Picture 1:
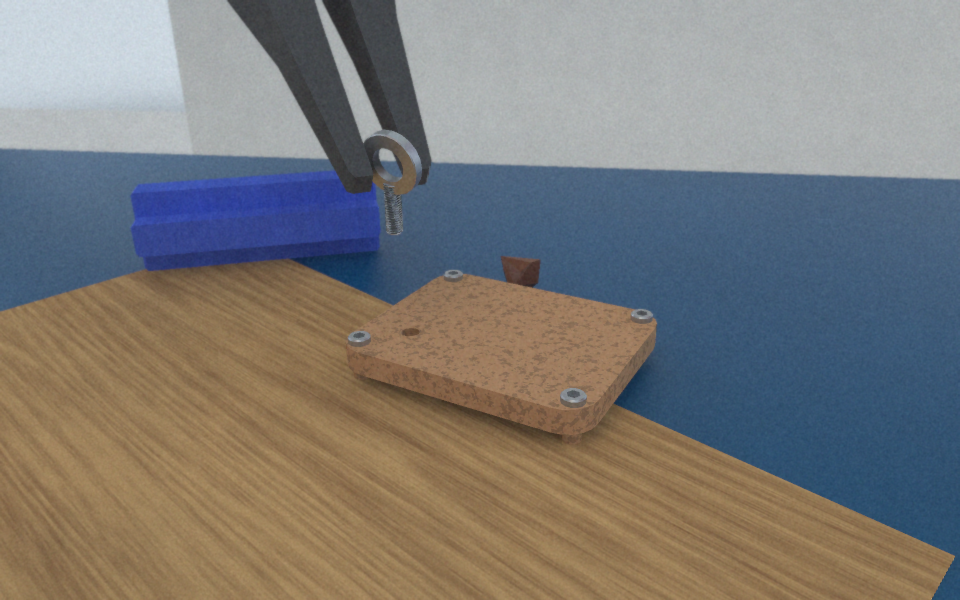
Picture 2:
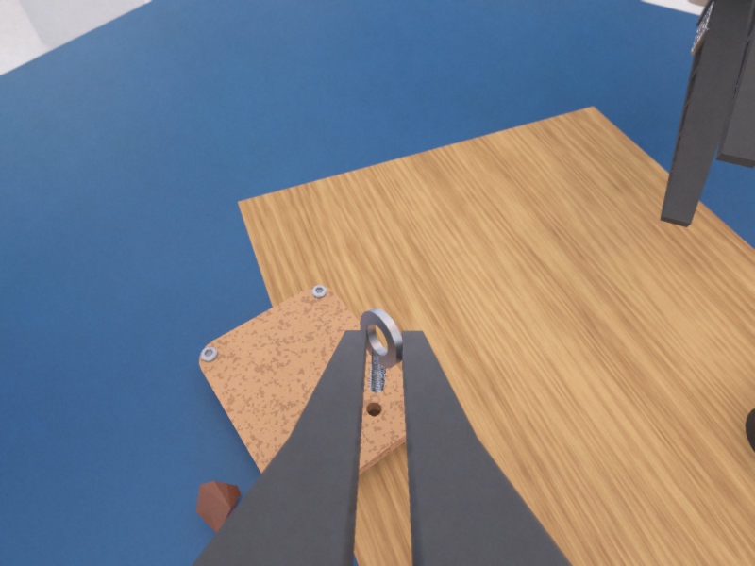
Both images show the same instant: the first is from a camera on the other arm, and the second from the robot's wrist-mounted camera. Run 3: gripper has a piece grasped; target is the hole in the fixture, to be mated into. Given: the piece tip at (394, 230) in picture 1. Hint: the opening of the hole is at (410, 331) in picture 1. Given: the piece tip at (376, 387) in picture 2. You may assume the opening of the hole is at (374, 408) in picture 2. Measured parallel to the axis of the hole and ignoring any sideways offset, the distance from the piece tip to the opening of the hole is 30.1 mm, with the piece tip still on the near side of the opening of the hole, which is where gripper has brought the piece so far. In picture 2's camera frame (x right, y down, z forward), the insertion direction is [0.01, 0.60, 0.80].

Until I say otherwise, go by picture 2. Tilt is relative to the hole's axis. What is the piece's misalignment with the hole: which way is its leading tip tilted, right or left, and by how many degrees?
Left, 5 degrees

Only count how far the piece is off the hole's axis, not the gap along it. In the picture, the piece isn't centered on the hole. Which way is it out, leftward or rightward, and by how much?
Rightward, 1 mm

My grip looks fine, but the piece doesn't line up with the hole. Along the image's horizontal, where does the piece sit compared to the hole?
To the right of it.

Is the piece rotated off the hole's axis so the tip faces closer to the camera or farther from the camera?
Closer

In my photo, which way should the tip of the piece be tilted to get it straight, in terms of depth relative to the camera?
Away from the camera

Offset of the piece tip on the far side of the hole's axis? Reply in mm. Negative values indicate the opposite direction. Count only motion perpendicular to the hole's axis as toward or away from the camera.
-6

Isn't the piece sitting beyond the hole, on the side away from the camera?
No
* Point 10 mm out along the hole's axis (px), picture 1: (408, 300)
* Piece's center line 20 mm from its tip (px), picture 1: (391, 170)
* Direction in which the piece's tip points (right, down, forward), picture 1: [-0.03, 0.77, 0.64]
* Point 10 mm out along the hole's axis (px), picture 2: (373, 397)
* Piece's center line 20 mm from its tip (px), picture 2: (380, 343)
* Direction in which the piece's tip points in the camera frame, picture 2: [-0.07, 0.79, 0.61]
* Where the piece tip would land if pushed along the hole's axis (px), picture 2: (377, 423)
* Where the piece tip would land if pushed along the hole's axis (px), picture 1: (400, 324)

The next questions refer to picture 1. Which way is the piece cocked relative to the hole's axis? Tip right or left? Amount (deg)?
0 degrees

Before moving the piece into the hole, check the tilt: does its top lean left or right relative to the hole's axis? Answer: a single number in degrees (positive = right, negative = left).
0

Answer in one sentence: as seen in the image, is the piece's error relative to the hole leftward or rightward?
Its error is leftward.

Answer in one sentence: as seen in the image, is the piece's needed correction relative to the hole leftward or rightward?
Its needed correction is rightward.
